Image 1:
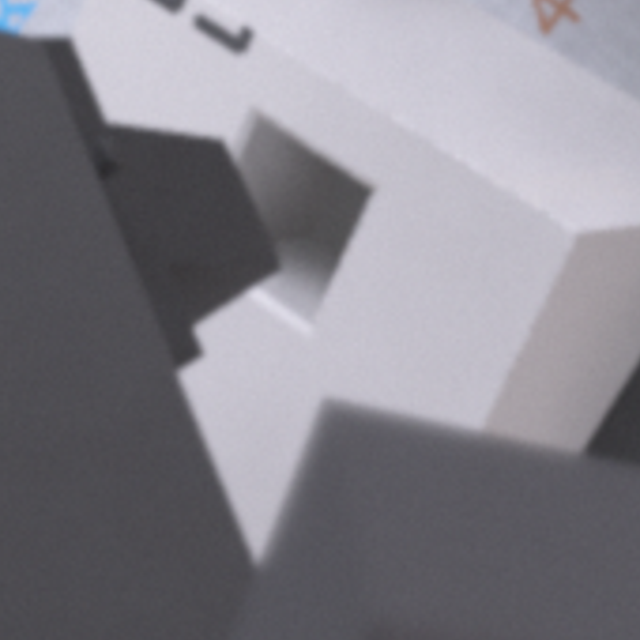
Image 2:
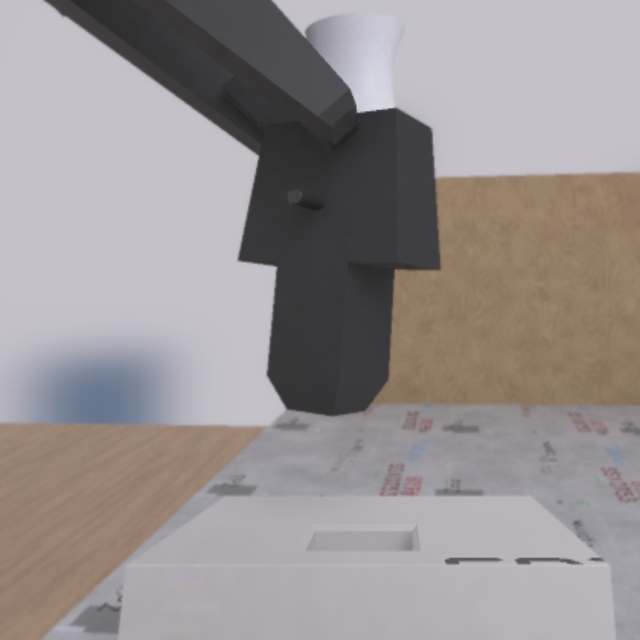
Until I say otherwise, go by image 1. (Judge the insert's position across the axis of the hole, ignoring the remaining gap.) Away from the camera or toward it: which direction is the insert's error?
Toward the camera.
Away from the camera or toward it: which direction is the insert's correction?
Away from the camera.
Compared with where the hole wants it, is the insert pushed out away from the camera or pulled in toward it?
Pulled in
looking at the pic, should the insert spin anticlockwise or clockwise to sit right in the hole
anticlockwise
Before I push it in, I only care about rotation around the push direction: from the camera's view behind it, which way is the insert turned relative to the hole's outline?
Clockwise
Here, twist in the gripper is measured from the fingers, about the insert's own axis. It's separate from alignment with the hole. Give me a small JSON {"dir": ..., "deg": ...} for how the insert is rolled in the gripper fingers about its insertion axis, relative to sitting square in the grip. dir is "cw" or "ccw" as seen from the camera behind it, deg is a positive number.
{"dir": "cw", "deg": 30}
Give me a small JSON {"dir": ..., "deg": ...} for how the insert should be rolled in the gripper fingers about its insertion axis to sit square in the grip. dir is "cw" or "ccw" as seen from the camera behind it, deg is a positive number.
{"dir": "ccw", "deg": 30}
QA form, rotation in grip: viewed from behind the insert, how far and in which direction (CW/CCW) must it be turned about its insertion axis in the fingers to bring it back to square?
30° CCW
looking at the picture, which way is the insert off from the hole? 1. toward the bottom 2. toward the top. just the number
1
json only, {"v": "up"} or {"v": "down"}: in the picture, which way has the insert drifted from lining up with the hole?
{"v": "down"}
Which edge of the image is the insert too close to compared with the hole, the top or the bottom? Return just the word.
bottom
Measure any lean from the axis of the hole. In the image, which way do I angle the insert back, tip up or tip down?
Tip up
